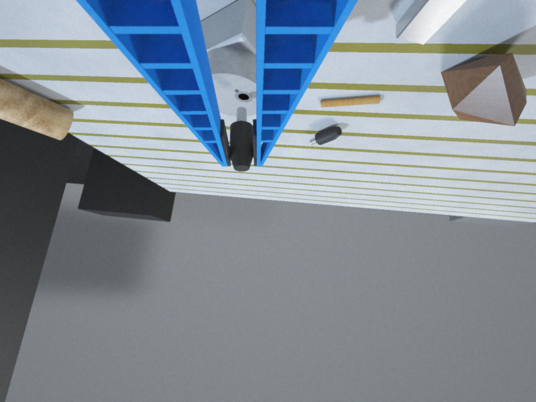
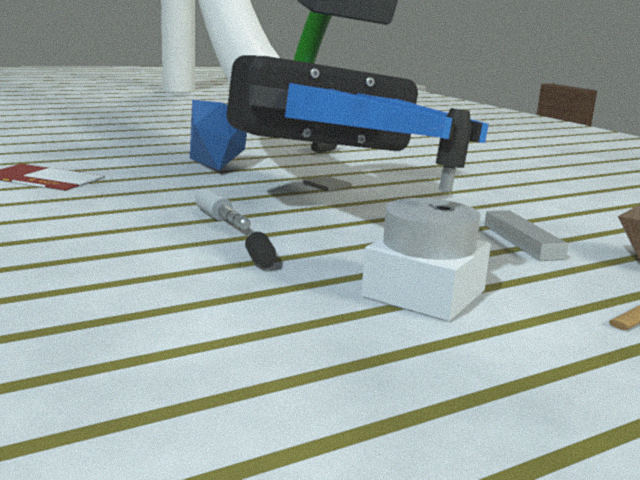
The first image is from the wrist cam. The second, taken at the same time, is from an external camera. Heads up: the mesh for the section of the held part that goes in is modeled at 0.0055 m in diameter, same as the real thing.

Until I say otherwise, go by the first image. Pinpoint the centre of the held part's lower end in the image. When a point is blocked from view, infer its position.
[241, 108]
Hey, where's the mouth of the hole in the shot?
[243, 96]
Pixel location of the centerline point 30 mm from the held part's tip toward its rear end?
[241, 160]
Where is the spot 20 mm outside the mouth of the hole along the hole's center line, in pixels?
[238, 131]
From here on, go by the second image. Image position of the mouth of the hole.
[443, 208]
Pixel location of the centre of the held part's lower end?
[444, 191]
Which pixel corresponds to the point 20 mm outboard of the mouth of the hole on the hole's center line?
[448, 161]
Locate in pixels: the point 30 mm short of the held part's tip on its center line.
[458, 119]
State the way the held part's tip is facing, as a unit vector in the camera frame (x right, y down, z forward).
[-0.14, 0.97, 0.21]
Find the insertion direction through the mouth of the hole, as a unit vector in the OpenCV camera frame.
[-0.05, 0.94, 0.33]
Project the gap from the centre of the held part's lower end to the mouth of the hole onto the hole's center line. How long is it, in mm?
7.2 mm
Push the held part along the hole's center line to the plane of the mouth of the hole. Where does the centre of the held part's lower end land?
[443, 208]
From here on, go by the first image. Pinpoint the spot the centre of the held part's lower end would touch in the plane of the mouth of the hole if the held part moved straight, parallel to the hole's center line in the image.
[243, 96]
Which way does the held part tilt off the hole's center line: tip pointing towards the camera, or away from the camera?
Away
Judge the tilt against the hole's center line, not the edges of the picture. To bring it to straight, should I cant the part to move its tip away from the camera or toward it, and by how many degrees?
Tip toward the camera, 5°
